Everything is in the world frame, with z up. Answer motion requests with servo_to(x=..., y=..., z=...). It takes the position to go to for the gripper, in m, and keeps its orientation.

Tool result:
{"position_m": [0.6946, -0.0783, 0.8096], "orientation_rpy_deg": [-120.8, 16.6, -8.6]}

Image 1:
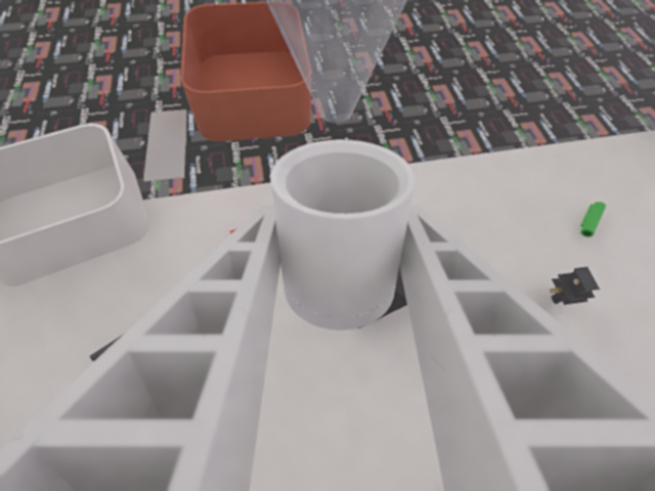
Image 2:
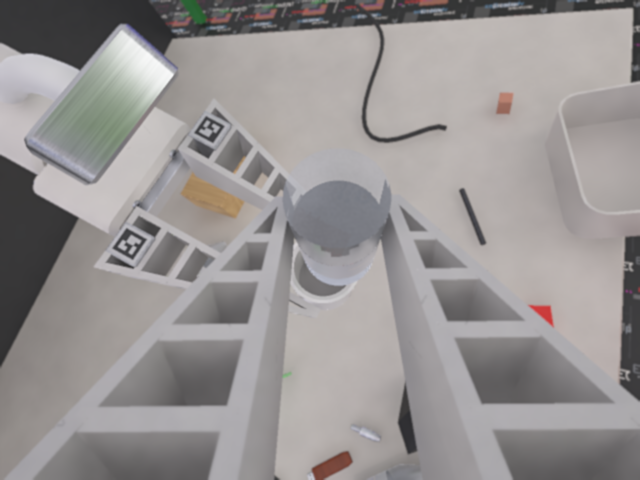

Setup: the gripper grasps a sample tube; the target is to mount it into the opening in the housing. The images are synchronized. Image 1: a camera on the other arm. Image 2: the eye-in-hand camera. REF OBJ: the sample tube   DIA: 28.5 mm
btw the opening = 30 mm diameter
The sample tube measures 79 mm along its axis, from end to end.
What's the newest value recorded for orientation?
[-120.8, 16.6, -8.6]
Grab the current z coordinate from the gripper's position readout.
0.8096
